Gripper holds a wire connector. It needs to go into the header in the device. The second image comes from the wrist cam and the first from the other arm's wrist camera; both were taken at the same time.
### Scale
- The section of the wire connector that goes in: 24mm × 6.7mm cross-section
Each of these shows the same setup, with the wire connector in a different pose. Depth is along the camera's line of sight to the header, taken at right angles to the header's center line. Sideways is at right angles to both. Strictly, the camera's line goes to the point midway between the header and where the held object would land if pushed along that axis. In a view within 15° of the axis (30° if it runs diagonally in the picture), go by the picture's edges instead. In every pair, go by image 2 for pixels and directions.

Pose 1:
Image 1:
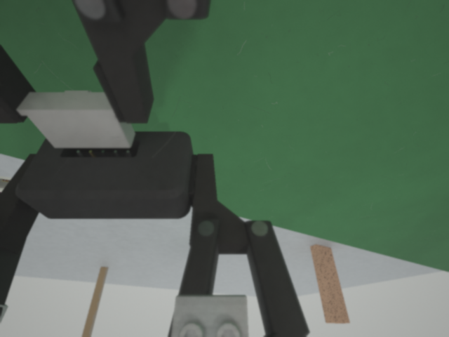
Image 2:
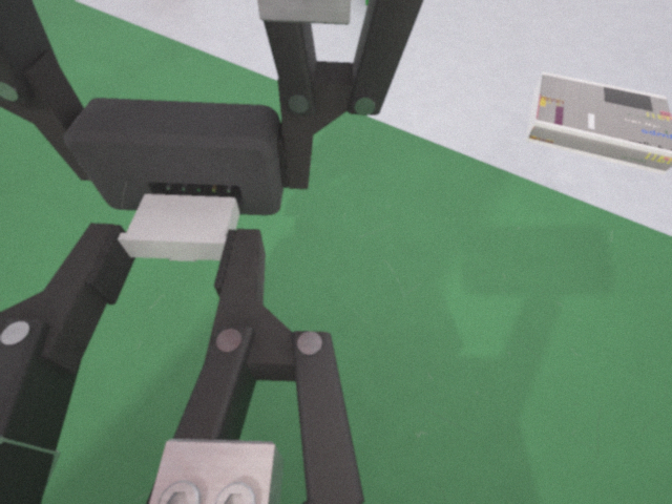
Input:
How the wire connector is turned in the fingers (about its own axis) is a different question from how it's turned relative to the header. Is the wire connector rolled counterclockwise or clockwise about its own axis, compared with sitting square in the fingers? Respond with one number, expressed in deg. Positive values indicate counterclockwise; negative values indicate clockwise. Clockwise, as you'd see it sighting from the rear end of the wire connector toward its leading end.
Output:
0.0
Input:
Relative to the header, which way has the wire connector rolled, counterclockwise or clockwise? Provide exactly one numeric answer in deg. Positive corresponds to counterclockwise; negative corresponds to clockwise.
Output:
0.0
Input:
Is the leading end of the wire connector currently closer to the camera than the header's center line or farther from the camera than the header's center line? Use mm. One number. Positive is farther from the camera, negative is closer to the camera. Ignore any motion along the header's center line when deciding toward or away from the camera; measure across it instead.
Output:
0
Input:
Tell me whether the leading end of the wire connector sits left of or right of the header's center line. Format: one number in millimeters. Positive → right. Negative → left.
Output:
0
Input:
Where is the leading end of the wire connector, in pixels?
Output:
[193, 204]
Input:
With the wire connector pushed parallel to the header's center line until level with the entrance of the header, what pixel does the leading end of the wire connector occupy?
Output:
[197, 193]

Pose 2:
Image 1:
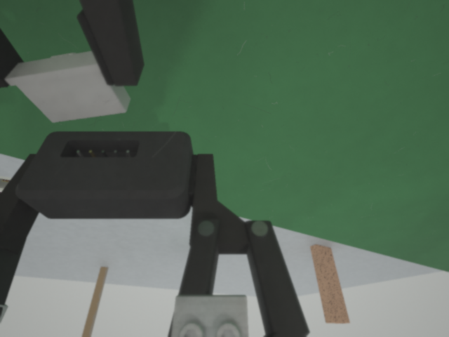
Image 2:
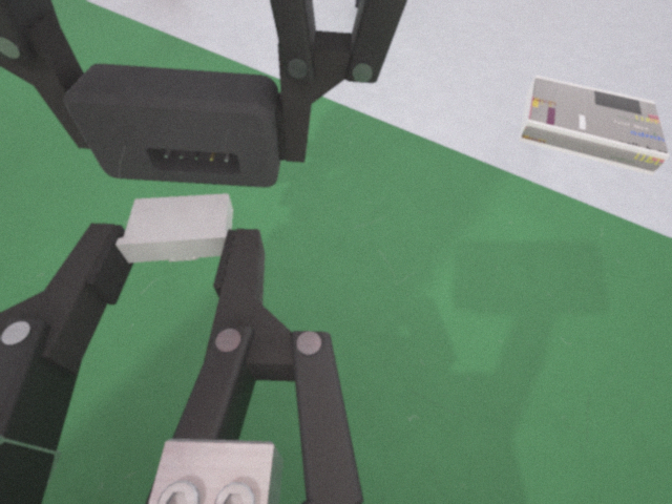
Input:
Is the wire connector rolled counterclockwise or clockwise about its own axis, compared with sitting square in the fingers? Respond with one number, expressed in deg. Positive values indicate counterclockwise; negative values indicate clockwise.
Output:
0.0
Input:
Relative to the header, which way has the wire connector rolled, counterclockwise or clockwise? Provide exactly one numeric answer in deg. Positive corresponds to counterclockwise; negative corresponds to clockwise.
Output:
1.4
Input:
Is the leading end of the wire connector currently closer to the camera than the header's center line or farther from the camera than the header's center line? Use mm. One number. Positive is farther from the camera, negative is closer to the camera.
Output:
5
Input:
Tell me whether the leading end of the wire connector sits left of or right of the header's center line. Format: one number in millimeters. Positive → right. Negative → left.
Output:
2
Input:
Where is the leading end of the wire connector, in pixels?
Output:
[185, 204]
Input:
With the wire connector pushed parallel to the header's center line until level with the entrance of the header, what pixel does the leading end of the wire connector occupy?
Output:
[197, 175]

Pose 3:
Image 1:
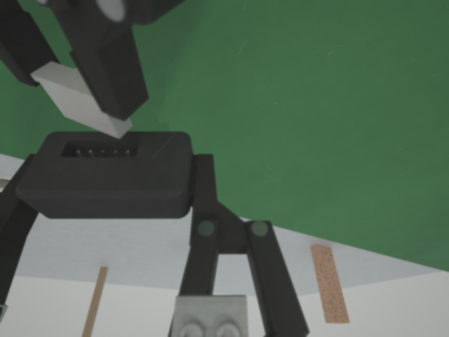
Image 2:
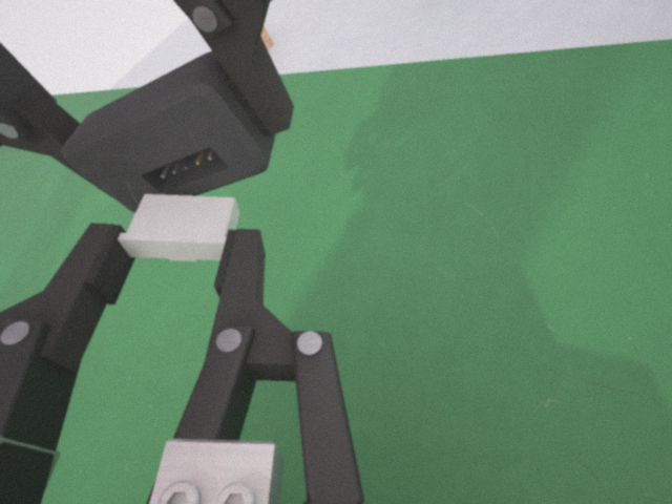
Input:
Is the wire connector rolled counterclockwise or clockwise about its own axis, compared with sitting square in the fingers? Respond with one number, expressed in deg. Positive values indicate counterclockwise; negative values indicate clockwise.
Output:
0.0
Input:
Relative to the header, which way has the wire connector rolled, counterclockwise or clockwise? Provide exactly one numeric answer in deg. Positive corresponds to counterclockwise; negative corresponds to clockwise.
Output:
-26.4
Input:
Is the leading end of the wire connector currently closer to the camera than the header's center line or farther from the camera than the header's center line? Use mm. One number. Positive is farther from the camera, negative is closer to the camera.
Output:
3
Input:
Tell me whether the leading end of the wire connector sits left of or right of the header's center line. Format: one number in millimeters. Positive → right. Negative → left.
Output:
5
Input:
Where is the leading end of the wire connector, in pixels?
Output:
[193, 204]
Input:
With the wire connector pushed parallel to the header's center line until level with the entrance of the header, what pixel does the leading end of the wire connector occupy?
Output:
[199, 186]

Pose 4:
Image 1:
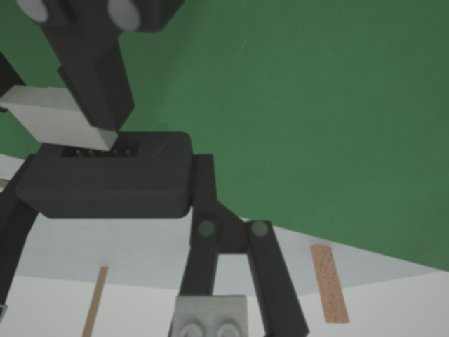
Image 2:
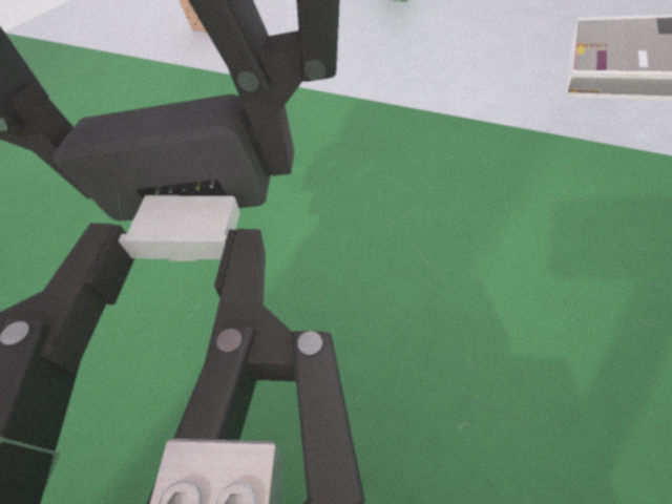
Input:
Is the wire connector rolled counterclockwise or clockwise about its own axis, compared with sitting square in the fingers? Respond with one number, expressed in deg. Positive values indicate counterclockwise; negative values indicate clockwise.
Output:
2.6
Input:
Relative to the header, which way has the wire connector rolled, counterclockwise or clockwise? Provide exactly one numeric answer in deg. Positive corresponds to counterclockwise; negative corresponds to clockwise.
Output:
-9.3
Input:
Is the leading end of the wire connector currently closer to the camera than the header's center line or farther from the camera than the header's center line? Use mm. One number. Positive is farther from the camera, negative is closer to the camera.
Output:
-3
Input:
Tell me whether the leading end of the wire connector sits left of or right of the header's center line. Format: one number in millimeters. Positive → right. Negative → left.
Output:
4
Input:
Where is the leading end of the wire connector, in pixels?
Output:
[193, 204]
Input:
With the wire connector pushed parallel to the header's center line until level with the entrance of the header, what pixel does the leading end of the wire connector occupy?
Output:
[198, 191]
